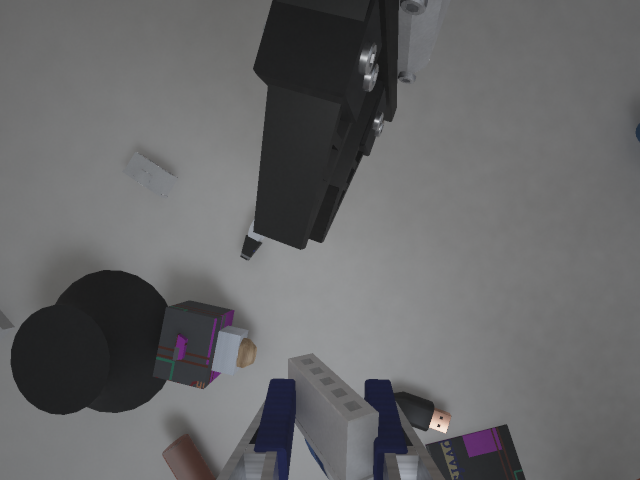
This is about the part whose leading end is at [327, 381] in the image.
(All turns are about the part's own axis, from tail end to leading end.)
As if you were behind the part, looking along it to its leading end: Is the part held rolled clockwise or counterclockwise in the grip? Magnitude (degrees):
Clockwise, 30°
